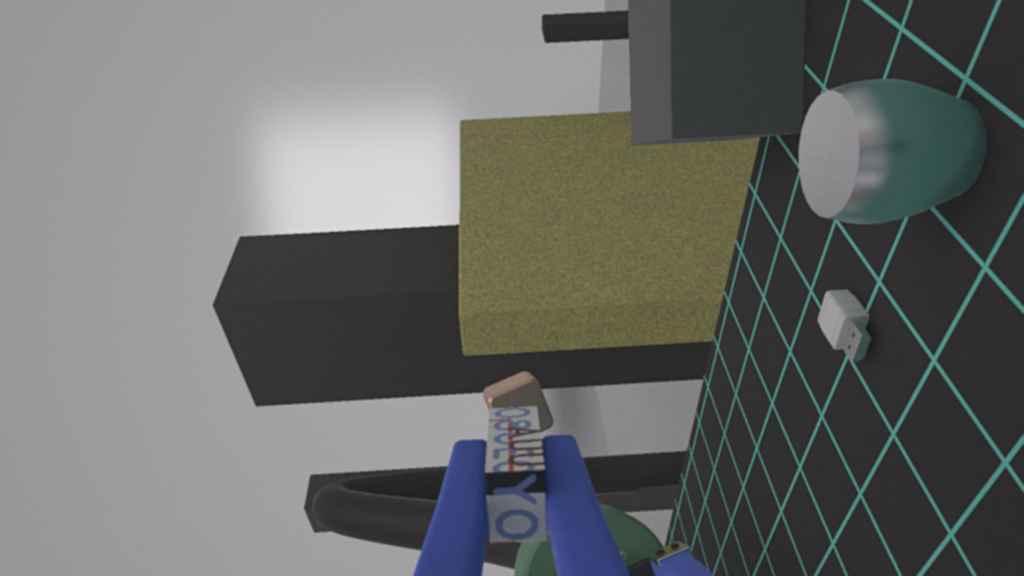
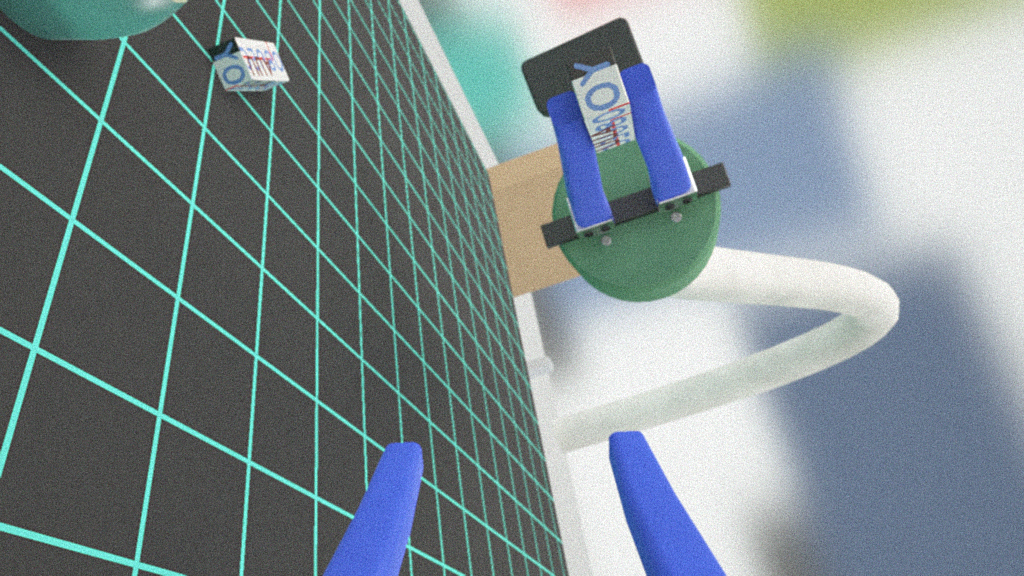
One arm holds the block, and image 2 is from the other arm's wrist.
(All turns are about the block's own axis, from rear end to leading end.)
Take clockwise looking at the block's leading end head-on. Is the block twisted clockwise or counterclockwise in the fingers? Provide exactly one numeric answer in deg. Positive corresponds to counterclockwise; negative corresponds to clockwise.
0
